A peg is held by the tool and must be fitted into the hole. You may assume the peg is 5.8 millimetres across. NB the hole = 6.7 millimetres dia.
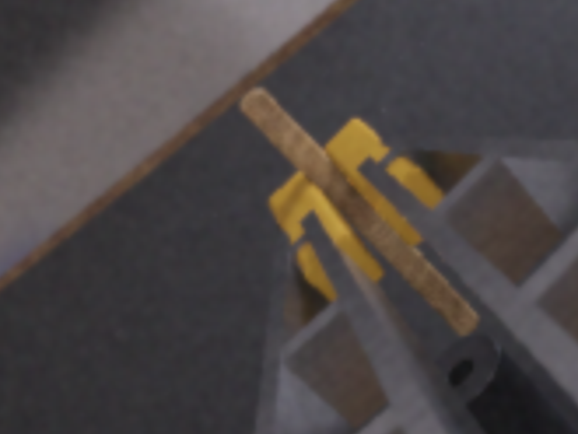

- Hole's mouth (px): (458, 371)
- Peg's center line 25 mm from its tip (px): (401, 254)
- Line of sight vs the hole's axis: 53°
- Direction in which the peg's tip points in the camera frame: [0.71, 0.70, 0.11]
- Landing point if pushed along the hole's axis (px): (480, 337)
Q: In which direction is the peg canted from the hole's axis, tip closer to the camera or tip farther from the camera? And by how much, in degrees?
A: 0°
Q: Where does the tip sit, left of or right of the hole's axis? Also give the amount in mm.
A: 8.3 mm right
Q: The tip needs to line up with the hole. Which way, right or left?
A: Left
